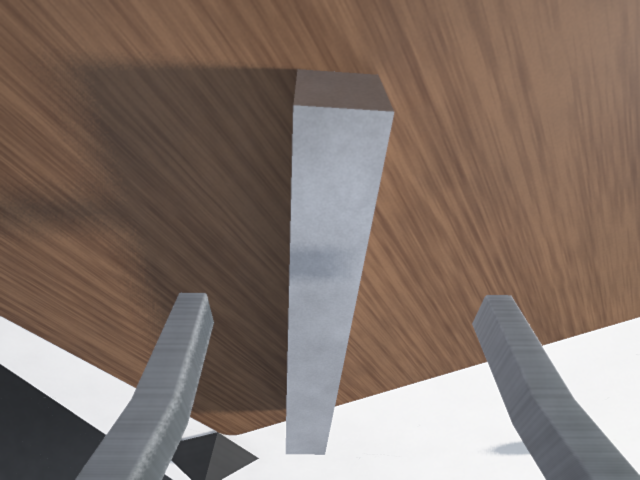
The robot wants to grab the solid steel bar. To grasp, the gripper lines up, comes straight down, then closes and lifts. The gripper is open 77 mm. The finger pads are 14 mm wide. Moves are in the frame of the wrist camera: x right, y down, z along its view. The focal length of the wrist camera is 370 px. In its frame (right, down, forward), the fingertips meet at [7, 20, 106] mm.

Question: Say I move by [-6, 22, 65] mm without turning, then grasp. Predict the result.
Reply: It's held firmly, and lifts cleanly.
